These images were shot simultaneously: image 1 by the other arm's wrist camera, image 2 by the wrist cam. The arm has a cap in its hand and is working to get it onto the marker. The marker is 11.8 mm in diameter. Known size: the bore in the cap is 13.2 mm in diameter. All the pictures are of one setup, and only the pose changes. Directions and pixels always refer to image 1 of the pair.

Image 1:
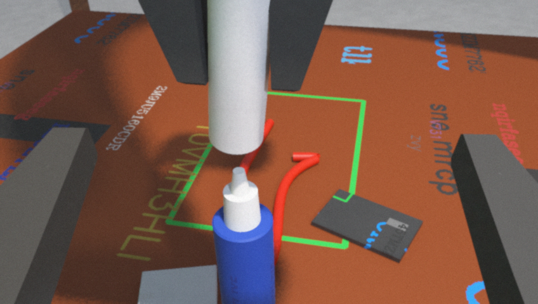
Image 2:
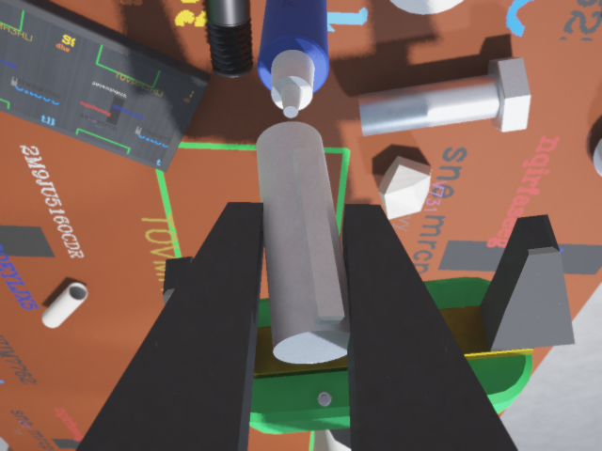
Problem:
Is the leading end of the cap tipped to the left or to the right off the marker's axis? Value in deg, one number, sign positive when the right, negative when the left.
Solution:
-4.9

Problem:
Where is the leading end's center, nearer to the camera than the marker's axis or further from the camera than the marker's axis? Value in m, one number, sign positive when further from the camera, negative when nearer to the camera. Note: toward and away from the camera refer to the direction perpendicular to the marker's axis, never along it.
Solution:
-0.0001
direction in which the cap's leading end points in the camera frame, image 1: [-0.08, 0.72, 0.69]
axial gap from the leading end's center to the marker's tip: 0.0126 m

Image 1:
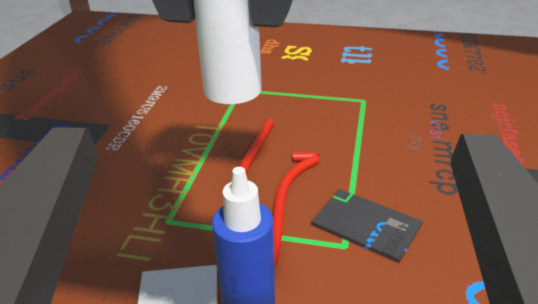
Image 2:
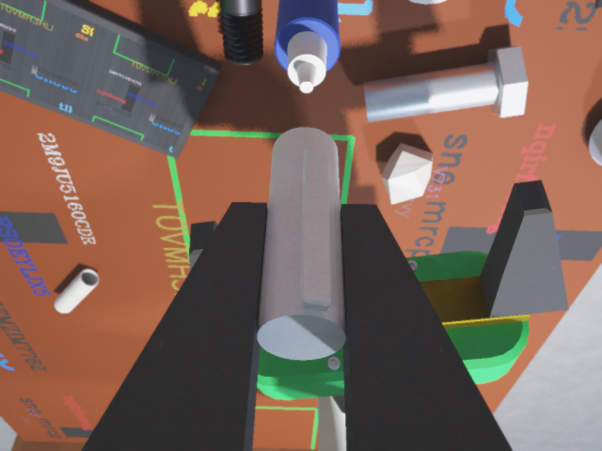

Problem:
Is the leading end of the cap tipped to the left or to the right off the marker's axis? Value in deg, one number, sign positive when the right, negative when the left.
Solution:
0.0

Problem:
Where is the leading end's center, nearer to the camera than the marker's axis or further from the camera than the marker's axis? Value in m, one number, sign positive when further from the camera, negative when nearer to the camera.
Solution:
0.0000
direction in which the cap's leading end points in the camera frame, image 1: [0.02, 0.82, 0.57]
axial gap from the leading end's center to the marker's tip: 0.0273 m

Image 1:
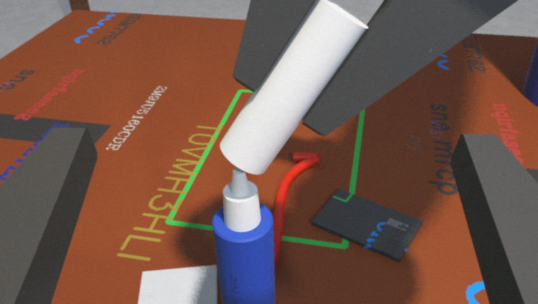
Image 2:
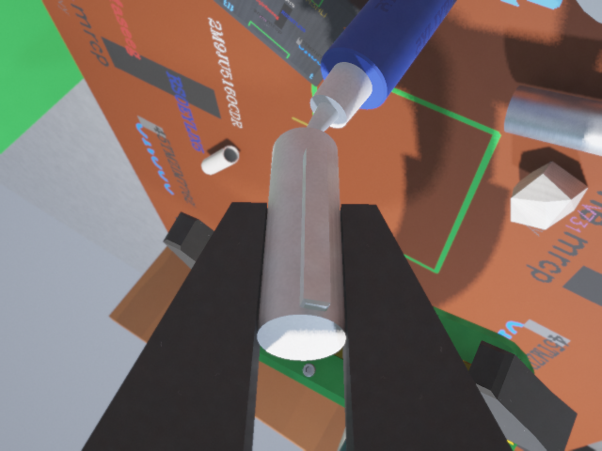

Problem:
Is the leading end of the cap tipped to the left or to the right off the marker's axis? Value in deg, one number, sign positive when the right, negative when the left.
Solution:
-33.9

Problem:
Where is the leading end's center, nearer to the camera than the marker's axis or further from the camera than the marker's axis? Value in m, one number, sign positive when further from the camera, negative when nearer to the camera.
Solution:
-0.0008
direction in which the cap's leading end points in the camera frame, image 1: [-0.53, 0.75, 0.39]
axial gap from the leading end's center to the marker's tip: 0.0055 m

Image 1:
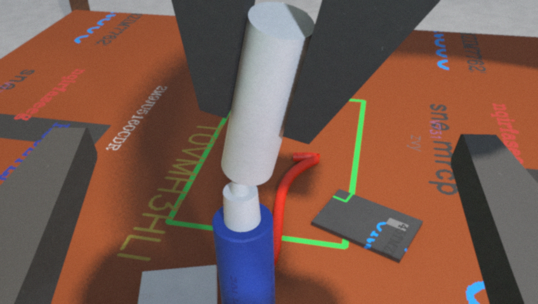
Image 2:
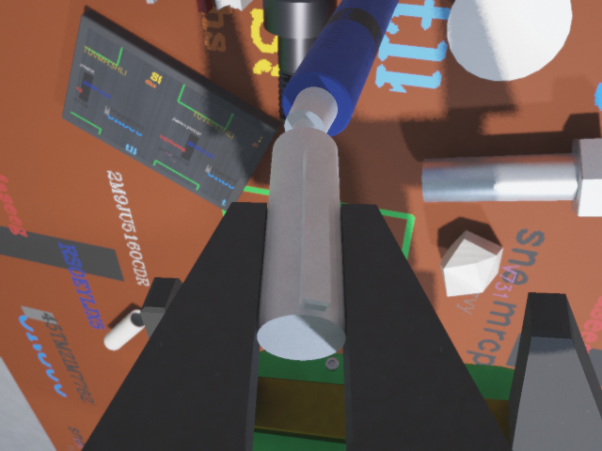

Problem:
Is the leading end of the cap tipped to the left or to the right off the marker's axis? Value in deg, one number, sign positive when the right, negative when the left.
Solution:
-11.3

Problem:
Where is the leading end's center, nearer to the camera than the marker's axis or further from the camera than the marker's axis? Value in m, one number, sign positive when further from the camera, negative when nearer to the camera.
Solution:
-0.0010
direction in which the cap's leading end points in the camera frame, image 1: [-0.19, 0.69, 0.70]
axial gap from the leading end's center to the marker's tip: 0.0022 m
